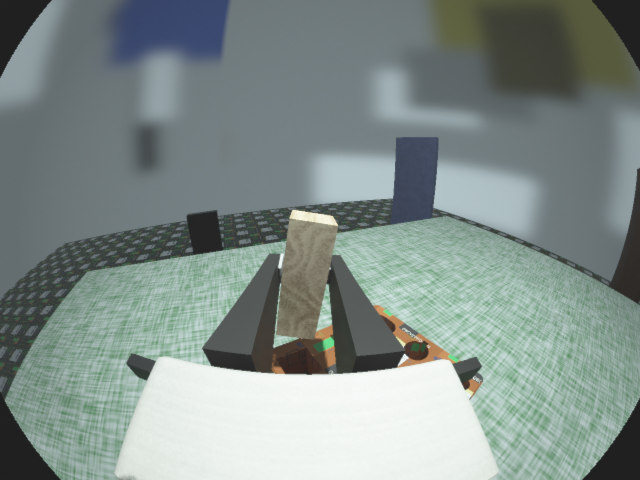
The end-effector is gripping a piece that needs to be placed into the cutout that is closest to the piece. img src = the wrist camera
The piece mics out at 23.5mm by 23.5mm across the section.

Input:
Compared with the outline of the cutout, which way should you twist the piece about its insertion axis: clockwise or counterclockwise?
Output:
Twist it counterclockwise.
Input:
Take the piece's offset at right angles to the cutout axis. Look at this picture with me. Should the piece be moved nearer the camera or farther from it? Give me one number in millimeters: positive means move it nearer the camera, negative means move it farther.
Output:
+6.3 mm
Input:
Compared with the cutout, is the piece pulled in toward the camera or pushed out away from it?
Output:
Pushed out
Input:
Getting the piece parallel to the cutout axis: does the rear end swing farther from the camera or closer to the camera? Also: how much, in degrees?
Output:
3 degrees closer
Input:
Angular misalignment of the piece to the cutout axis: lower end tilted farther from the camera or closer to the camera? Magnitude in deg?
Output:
3 degrees closer
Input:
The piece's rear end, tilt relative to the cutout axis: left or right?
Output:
right
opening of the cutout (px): [299, 364]
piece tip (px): [295, 325]
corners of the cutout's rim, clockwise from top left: [276, 359], [306, 347], [323, 369], [291, 383]
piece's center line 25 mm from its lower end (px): [300, 293]
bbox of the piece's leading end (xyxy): [275, 312, 314, 339]
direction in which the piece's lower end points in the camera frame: [-0.17, 0.95, 0.27]
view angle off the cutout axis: 37 degrees
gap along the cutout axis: 35.0 mm
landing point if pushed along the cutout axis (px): [299, 358]
